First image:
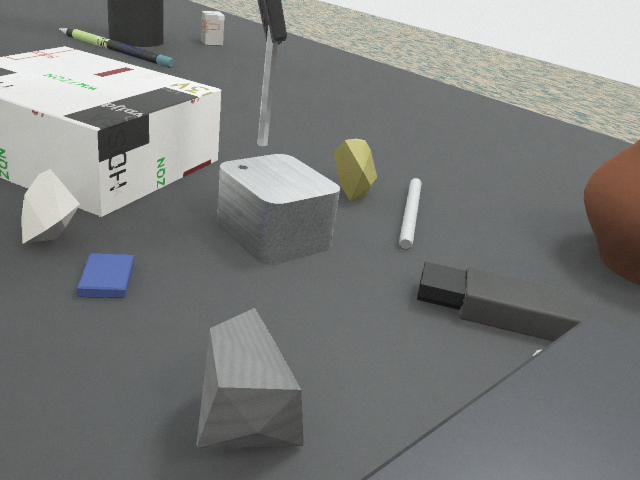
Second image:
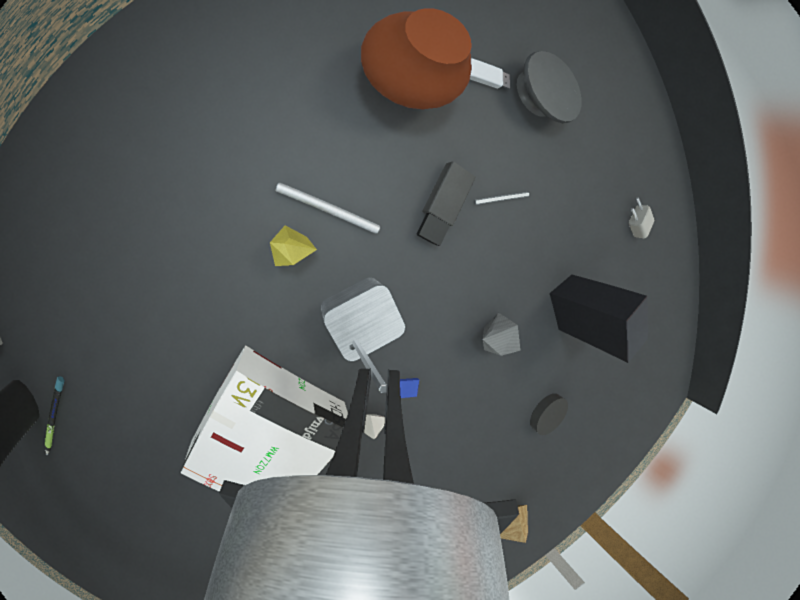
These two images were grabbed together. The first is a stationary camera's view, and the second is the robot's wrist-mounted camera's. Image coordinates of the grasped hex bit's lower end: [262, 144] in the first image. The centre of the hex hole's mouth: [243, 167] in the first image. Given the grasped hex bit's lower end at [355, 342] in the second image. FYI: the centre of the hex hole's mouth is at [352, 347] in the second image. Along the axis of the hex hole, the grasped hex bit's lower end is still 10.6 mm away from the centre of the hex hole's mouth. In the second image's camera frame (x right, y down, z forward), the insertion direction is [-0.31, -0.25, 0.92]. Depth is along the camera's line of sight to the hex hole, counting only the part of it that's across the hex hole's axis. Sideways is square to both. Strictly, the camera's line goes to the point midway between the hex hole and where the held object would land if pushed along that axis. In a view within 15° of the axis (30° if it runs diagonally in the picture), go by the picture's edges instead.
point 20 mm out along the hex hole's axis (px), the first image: [246, 122]
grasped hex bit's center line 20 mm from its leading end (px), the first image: [266, 98]
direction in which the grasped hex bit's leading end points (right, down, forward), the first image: [-0.14, 0.85, 0.51]
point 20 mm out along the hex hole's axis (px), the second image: [359, 360]
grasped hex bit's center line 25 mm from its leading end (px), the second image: [366, 360]
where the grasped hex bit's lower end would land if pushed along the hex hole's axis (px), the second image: [352, 336]
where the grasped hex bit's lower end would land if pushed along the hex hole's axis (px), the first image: [260, 167]

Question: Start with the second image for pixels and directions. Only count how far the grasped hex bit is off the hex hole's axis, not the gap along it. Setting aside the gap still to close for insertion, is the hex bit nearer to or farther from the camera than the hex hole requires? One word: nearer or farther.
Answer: nearer

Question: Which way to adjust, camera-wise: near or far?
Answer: Far.

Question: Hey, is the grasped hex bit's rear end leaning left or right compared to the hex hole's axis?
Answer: right

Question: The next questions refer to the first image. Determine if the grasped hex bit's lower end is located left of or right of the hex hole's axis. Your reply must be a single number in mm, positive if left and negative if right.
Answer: -7.3

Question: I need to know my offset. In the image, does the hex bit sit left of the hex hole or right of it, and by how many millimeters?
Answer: Right of it, 7.3 mm
